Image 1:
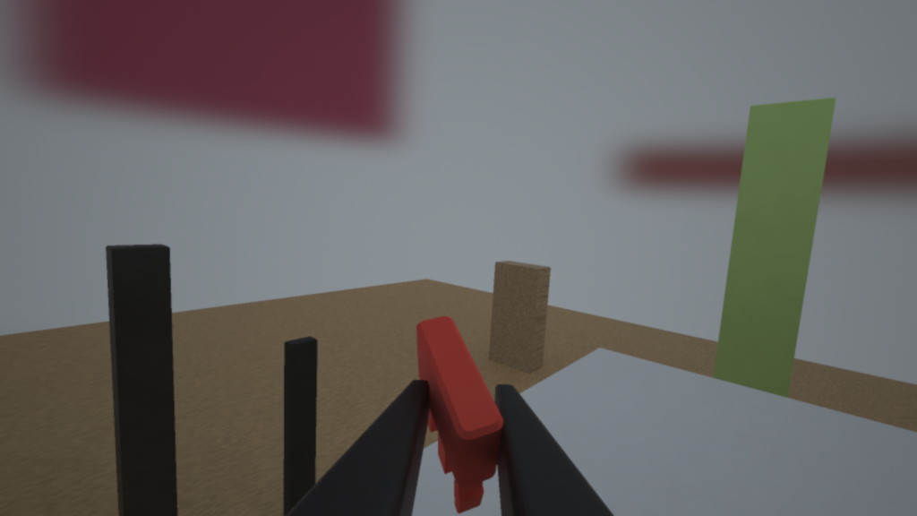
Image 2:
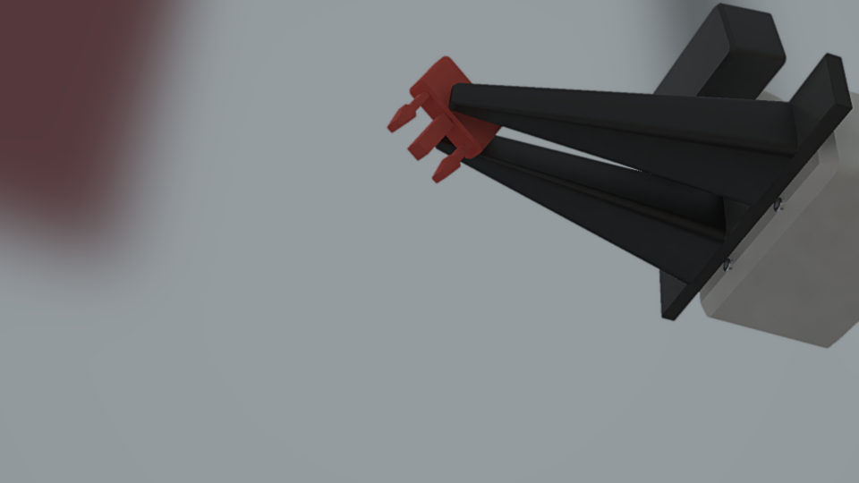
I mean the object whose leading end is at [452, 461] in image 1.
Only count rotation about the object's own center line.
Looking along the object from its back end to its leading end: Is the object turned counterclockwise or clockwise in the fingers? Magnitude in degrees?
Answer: counterclockwise, 22.9°

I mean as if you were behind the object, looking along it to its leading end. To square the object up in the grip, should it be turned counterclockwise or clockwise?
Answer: clockwise

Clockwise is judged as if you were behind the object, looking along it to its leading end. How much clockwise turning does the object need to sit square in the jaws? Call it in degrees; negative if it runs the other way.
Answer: 22.9

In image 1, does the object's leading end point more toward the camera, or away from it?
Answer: away

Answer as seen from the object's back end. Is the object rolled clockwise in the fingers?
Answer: no
